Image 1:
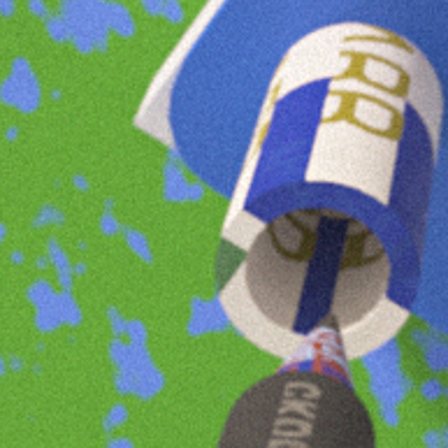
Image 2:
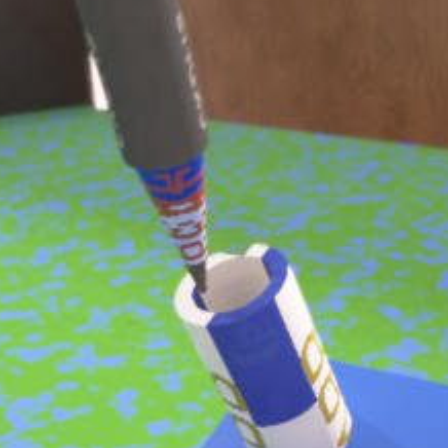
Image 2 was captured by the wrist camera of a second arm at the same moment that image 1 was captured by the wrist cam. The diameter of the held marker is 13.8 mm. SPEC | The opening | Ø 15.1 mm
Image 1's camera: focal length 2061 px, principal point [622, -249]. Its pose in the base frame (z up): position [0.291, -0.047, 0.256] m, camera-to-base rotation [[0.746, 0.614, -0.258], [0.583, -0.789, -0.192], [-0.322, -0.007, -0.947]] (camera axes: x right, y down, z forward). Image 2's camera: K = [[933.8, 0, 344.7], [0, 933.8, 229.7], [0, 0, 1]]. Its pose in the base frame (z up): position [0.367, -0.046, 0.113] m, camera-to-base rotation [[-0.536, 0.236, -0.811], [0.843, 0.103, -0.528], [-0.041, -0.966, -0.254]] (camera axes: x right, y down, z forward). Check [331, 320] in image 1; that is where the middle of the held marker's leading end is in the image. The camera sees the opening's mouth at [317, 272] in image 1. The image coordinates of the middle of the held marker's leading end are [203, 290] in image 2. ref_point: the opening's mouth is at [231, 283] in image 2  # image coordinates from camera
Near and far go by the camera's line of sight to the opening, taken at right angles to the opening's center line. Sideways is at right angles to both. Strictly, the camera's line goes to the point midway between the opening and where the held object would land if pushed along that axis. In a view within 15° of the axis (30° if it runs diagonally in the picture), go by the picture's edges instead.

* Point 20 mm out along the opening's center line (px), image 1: [293, 378]
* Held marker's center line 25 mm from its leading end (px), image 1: [304, 421]
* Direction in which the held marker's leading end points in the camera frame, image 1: [-0.04, -0.10, 0.99]
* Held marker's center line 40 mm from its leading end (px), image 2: [150, 88]
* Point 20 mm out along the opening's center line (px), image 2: [190, 193]
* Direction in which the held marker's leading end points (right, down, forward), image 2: [0.11, 0.80, 0.59]
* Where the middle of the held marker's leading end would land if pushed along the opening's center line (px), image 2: [205, 295]
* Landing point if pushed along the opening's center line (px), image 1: [332, 314]
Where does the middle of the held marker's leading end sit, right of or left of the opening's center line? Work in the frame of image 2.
Left
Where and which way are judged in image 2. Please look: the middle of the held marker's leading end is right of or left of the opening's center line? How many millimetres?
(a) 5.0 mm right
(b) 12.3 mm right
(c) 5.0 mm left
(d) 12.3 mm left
c
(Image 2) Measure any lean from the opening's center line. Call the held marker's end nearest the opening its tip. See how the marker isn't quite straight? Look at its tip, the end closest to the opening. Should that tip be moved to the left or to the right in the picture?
Right
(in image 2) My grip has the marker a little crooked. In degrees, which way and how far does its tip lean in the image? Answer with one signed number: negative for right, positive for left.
9°
